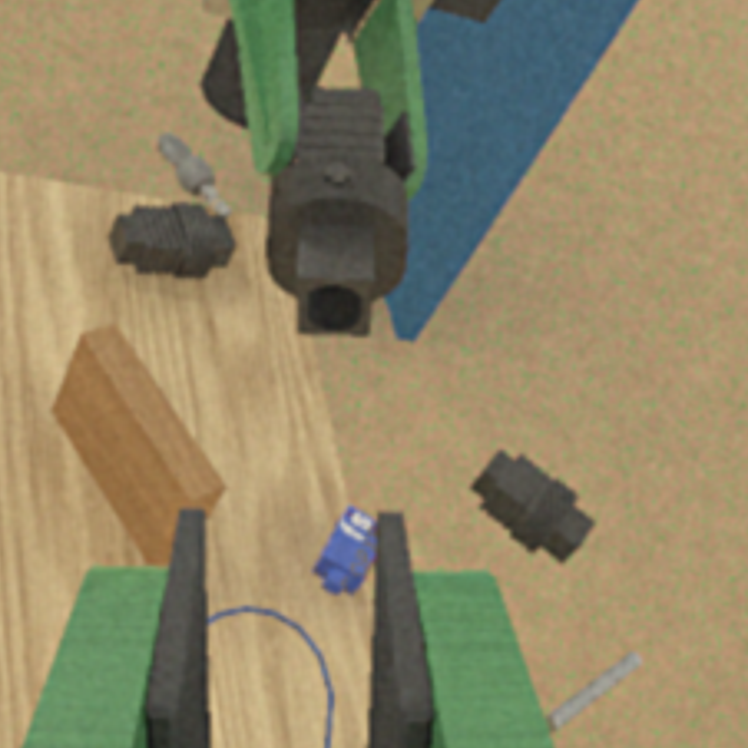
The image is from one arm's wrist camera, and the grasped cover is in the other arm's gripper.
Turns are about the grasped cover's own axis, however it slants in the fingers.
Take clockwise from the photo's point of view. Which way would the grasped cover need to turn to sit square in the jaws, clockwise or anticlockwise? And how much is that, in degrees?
Clockwise, 23 degrees
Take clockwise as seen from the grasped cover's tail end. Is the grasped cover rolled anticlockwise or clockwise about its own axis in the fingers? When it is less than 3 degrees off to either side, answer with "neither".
Clockwise
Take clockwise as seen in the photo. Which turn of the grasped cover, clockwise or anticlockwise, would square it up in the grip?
Clockwise
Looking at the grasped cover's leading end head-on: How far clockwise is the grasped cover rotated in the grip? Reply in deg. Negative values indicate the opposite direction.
-23
